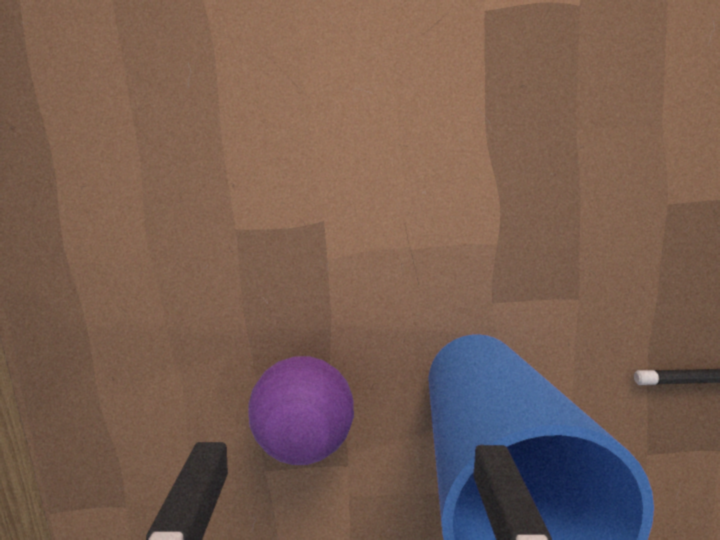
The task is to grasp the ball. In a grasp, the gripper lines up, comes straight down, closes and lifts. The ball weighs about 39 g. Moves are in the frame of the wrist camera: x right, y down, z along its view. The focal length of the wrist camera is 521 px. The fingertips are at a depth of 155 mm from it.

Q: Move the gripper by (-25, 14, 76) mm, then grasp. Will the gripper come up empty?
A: Yes
